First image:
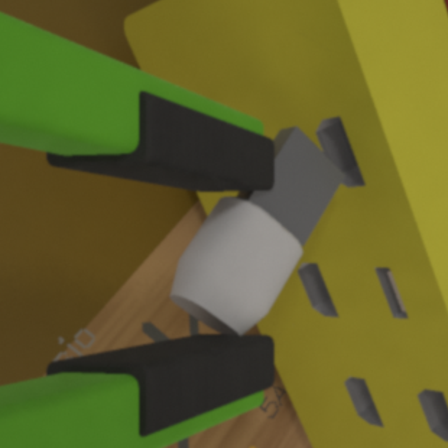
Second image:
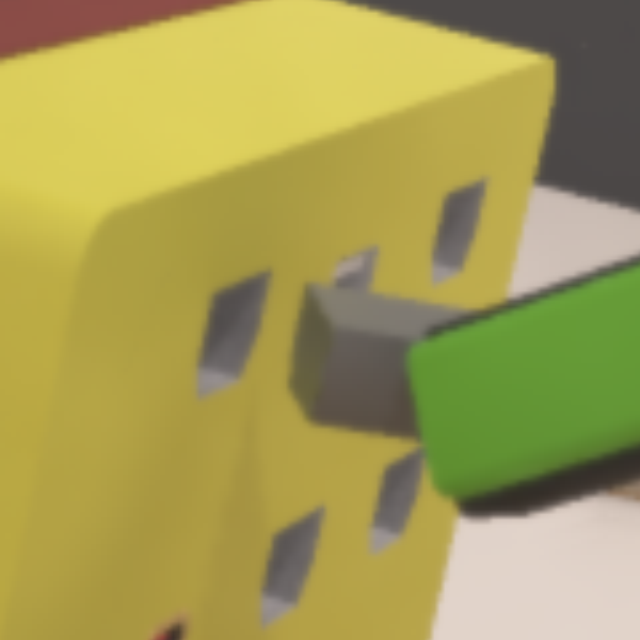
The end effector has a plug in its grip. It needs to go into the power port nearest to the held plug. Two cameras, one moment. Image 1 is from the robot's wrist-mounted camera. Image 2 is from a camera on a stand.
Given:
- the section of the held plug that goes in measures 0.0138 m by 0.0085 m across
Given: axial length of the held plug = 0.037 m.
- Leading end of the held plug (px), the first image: (308, 152)
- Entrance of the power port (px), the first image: (338, 153)
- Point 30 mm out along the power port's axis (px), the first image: (215, 215)
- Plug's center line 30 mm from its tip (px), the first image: (226, 283)
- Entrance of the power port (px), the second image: (231, 334)
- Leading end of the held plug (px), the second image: (307, 354)
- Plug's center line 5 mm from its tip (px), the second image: (369, 365)
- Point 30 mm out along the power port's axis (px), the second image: (586, 436)
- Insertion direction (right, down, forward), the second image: [-0.93, -0.24, 0.26]
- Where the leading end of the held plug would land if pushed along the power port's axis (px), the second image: (221, 330)
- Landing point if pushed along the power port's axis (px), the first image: (336, 139)
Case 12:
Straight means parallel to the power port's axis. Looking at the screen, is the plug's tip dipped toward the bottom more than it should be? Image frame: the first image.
No
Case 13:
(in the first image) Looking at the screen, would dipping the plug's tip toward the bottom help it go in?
Yes
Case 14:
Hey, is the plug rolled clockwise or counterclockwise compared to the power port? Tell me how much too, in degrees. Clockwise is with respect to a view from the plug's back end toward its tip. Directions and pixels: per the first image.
0°
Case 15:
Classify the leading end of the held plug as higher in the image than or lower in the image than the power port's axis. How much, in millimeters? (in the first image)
Higher, 2.7 mm
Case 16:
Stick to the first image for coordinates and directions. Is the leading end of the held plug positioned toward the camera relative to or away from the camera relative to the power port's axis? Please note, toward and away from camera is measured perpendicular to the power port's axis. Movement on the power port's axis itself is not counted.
Toward
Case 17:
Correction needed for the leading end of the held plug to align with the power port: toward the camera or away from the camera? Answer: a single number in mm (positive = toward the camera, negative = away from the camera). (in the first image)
-1.4
